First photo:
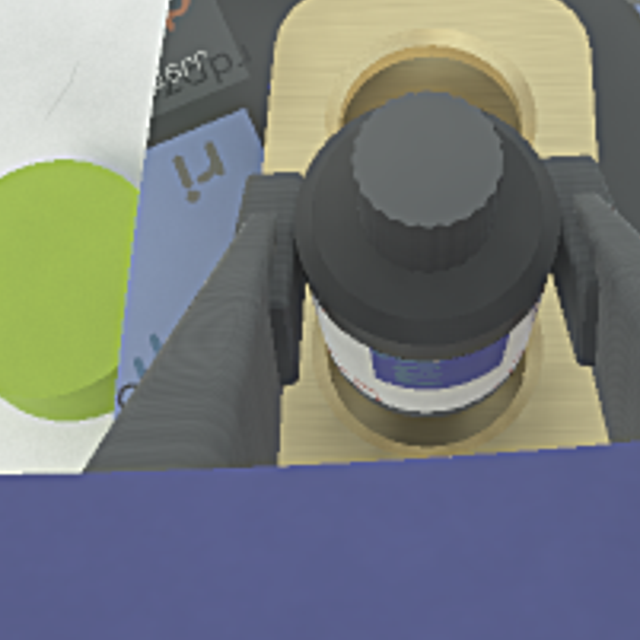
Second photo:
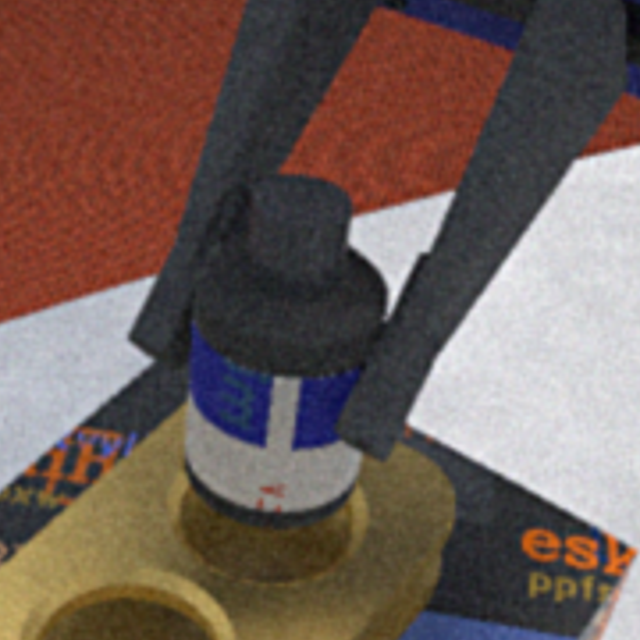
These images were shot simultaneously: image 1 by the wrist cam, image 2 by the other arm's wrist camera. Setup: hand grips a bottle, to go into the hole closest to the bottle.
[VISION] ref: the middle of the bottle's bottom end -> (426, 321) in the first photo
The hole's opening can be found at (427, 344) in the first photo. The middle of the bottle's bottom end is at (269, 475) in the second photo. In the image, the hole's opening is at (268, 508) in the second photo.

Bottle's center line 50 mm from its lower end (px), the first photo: (427, 162)
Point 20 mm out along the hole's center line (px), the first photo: (426, 295)
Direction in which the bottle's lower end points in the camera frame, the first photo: [-0.04, 0.36, 0.93]
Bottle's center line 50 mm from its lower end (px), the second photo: (302, 206)
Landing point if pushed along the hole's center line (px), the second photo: (266, 510)
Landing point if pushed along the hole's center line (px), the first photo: (426, 339)
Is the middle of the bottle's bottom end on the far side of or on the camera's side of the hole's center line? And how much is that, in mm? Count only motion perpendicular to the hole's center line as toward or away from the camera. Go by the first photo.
Far side, 0.7 mm
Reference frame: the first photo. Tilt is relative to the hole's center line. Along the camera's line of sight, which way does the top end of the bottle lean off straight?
Toward the camera
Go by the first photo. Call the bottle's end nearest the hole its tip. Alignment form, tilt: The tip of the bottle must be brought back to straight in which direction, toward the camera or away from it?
The tip must be brought back 2° toward the camera.
